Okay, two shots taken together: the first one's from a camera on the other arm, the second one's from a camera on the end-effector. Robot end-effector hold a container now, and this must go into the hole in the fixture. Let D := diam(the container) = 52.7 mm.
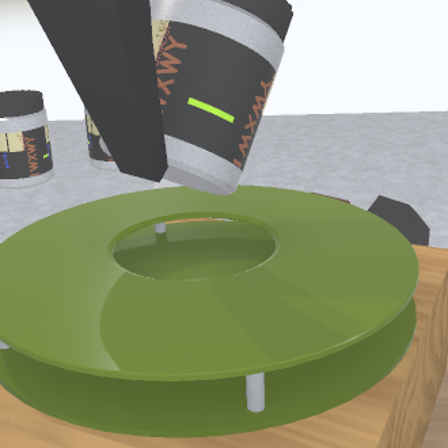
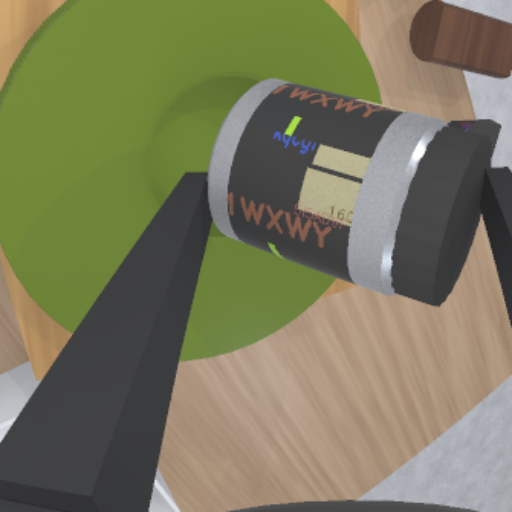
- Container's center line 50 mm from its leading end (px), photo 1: [210, 45]
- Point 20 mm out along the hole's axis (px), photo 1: [191, 191]
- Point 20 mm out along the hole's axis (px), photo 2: [251, 176]
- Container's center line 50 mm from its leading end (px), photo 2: [398, 202]
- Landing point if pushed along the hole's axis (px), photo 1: [170, 241]
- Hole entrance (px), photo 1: [194, 242]
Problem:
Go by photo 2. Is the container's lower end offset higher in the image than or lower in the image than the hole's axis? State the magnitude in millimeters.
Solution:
Higher, 8.8 mm
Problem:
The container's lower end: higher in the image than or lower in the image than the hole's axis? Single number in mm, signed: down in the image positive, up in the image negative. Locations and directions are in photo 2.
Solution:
-8.8
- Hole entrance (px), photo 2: [229, 160]
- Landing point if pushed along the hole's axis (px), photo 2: [222, 137]
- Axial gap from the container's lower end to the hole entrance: 27.3 mm
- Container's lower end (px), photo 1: [165, 172]
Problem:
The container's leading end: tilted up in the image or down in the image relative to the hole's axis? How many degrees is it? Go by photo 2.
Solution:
Up, 7 degrees
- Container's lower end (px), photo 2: [253, 157]
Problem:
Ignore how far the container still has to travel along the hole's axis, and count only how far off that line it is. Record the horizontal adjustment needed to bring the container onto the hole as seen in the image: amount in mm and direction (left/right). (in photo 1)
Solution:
8.8 mm right
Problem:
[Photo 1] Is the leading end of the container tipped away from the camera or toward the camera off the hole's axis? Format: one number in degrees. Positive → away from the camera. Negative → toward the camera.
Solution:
-25
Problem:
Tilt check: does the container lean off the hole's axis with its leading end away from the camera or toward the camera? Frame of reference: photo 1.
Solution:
Toward
